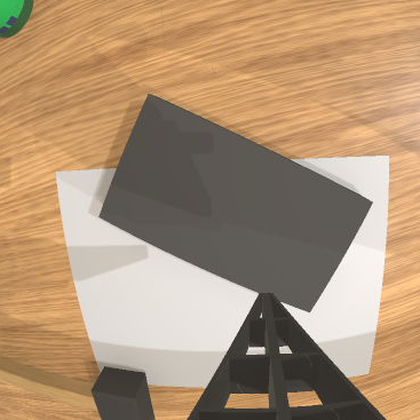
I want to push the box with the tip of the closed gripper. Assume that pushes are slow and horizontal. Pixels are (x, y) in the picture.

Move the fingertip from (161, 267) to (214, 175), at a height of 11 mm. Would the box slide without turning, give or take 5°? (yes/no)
no
